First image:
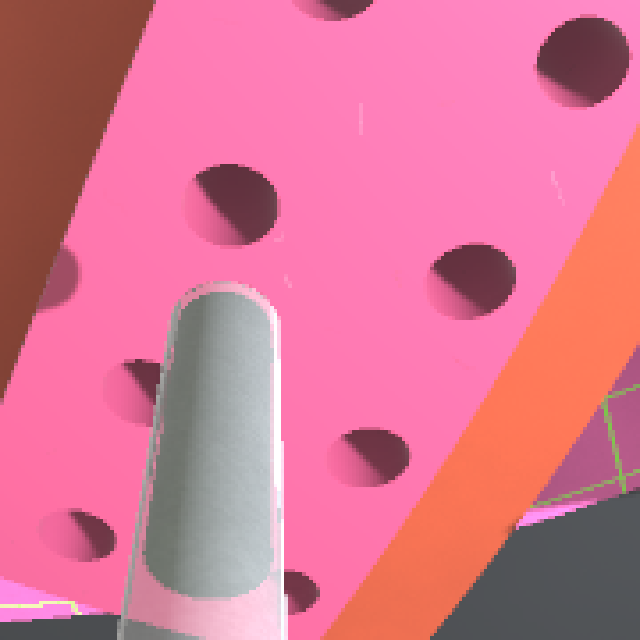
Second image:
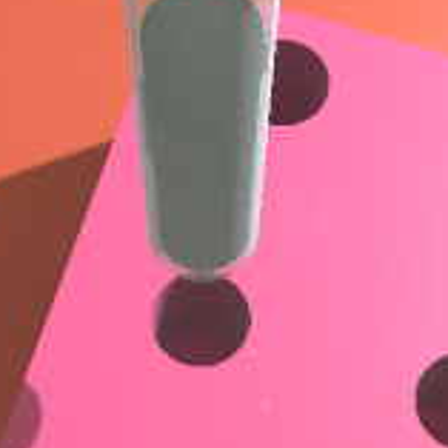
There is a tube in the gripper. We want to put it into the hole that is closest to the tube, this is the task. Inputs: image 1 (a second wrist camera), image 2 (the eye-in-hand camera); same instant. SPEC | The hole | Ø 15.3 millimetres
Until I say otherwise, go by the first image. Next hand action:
Tilt the tube's rear end 4° further from the camera, pivoting on its tip. Move the tube 0.6 mm to the left and 0.7 mm further from the camera. Then guide it straight in.
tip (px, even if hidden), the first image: (224, 323)
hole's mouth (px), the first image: (230, 206)
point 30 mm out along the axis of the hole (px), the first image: (221, 312)
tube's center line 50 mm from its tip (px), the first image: (205, 598)
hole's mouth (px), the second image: (200, 319)
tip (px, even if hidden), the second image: (202, 234)
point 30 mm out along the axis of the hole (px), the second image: (198, 249)
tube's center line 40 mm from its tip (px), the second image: (202, 60)
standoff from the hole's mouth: 33.6 mm
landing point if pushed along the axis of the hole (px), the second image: (204, 314)
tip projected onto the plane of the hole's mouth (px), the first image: (234, 202)
